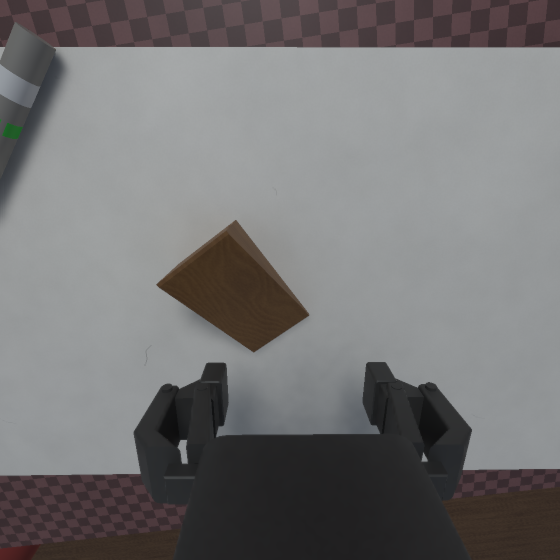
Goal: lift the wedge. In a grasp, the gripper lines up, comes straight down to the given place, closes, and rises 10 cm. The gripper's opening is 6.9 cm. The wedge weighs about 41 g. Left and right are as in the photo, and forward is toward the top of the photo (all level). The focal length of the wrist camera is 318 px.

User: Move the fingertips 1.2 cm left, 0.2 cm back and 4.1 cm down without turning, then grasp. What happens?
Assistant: It slips out of the fingers as they lift.

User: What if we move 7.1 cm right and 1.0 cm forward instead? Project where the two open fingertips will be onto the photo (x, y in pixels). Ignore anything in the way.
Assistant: [369, 365] and [506, 364]

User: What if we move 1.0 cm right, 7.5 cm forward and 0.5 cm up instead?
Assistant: [240, 237] and [405, 238]

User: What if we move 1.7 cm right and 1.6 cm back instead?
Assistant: [261, 408] and [392, 408]
